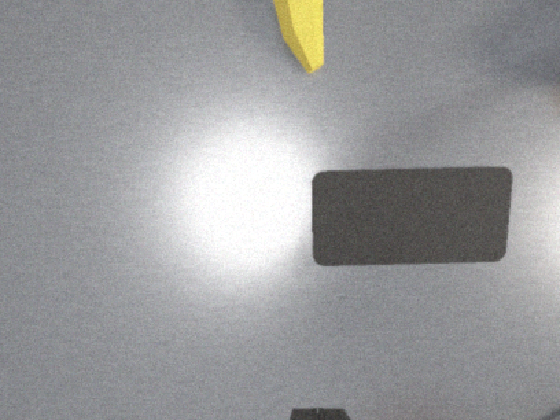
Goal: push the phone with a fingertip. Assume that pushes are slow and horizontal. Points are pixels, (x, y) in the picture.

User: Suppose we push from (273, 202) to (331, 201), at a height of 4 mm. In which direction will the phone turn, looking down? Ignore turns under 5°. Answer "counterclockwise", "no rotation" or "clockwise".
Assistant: no rotation
